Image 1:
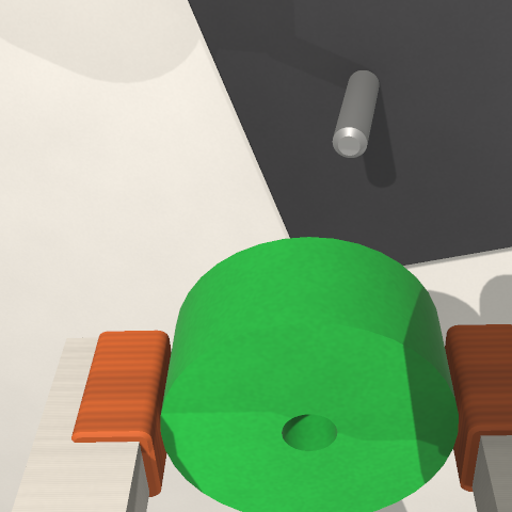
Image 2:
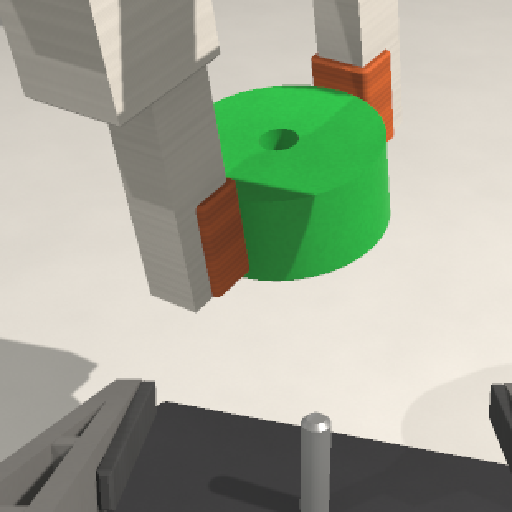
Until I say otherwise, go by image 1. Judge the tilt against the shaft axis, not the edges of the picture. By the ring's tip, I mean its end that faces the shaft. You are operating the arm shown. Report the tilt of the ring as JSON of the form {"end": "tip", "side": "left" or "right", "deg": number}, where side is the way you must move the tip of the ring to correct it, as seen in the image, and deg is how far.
{"end": "tip", "side": "right", "deg": 9.8}
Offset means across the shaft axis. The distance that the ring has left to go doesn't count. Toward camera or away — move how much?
8.2 mm toward the camera.
